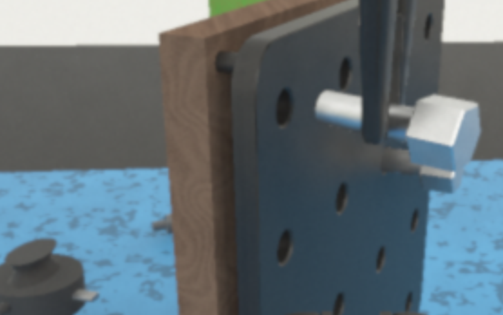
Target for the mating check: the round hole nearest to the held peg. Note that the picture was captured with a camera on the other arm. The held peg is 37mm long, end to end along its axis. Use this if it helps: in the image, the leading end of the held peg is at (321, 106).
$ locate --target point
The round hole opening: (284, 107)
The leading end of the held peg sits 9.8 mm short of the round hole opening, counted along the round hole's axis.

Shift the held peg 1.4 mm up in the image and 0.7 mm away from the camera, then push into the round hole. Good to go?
Not yet. That move goes the wrong way. Tilt the held peg's rear end 3.9° up in the image and 8.2° away from the camera, pivoting on its tip. Move the held peg 1.4 mm down in the image and 0.7 mm away from the camera. Then push it straight in.
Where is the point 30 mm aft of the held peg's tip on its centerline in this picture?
(437, 131)
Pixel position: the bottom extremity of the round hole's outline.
(282, 126)
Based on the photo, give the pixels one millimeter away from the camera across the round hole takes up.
1.7
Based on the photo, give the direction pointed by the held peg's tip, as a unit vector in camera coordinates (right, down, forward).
[-0.84, -0.28, 0.46]
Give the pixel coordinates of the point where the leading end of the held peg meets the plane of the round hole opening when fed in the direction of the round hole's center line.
(284, 101)
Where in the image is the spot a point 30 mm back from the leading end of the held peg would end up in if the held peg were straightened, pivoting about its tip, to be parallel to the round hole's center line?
(444, 123)
